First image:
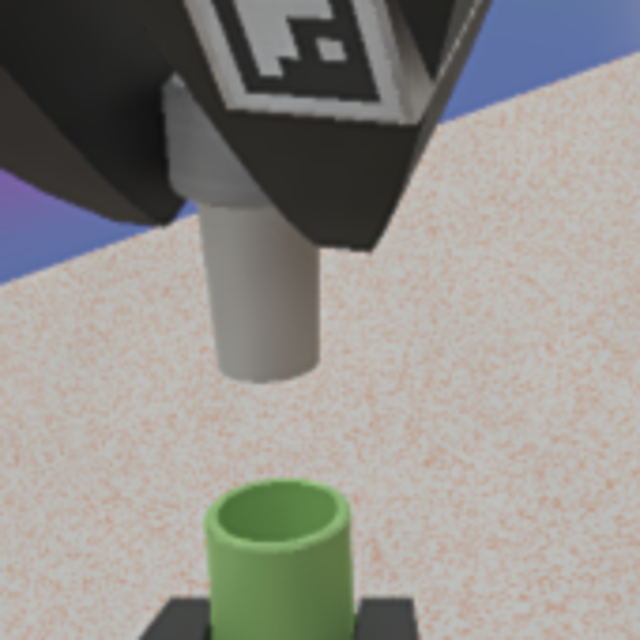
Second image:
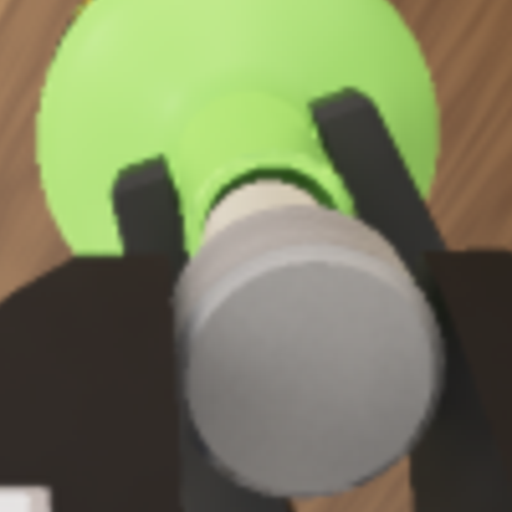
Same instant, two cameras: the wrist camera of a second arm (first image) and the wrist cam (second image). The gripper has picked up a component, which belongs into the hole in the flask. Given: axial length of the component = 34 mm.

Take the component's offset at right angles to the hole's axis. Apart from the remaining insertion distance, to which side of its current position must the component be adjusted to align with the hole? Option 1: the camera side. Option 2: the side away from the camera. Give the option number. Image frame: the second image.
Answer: 2
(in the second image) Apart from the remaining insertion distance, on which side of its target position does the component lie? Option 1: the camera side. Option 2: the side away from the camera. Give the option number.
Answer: 1
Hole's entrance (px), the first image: [277, 510]
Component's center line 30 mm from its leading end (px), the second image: [304, 358]
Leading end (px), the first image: [268, 362]
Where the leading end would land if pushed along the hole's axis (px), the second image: [252, 199]
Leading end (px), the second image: [267, 245]
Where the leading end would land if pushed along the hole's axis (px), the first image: [276, 493]
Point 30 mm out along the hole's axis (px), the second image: [305, 328]
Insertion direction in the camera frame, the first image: [0.00, 0.94, 0.34]
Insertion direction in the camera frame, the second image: [-0.02, -0.11, 0.99]
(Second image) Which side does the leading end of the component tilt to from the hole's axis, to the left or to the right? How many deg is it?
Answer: 0°
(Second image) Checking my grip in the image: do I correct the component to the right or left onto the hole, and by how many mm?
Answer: Right, 1 mm
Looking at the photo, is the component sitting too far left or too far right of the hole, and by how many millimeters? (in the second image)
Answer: Too far left, 1 mm
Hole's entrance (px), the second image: [272, 234]
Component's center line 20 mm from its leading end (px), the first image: [258, 200]
